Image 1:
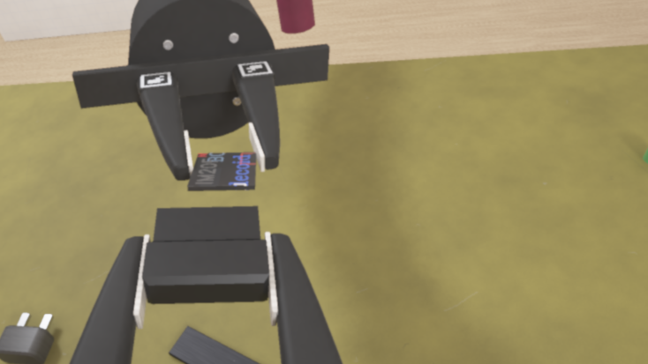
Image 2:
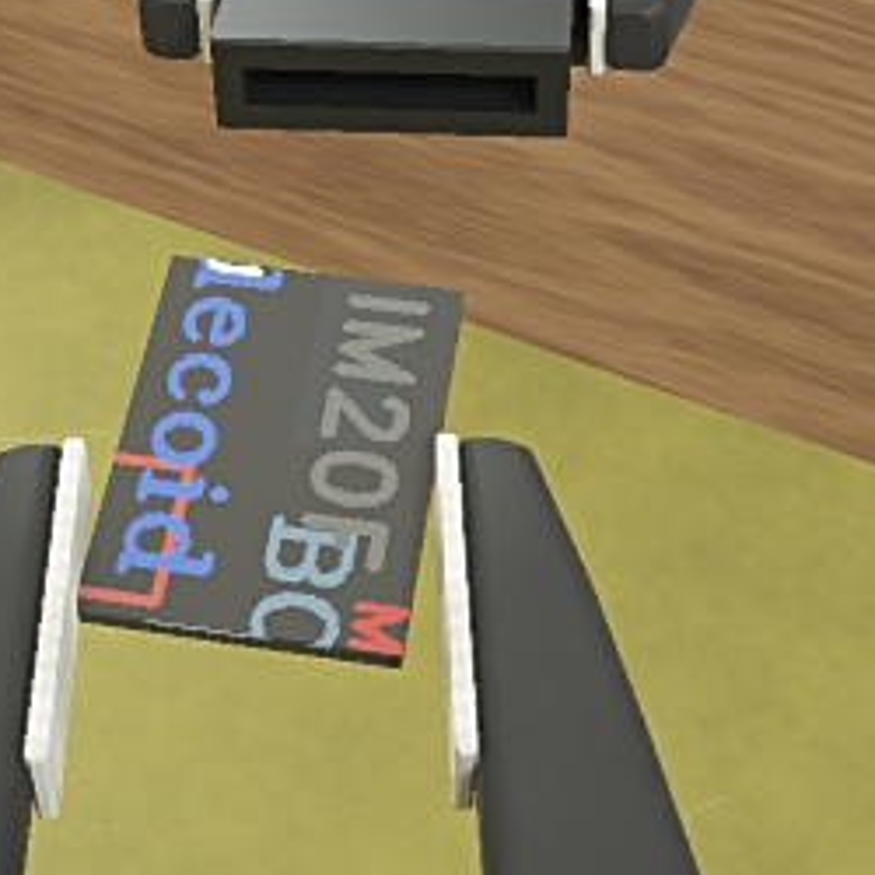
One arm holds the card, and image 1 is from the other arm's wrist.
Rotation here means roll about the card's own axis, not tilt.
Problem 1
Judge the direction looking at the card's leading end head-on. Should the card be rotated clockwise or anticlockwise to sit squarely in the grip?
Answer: anticlockwise
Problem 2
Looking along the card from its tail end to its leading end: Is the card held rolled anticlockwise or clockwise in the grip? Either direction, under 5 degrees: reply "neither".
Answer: neither
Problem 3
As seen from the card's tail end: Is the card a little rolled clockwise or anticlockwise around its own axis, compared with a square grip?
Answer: anticlockwise
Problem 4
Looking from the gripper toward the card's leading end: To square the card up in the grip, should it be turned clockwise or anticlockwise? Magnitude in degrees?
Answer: 2 degrees clockwise
